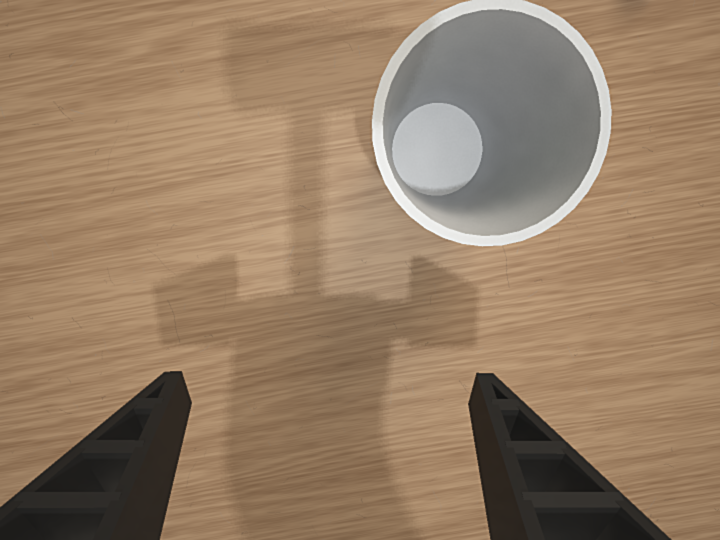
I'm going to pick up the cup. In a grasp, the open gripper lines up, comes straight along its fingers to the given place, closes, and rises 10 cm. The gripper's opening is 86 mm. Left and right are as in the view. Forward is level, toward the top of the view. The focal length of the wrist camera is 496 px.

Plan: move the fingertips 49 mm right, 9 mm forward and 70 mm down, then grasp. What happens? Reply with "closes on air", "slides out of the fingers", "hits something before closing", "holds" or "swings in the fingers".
closes on air

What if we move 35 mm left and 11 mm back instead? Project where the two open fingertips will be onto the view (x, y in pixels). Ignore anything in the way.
[72, 422] and [357, 423]

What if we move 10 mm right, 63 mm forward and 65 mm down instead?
[253, 178] and [462, 181]

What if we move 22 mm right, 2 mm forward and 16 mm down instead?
[268, 363] and [524, 364]

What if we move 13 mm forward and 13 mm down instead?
[197, 333] and [463, 335]
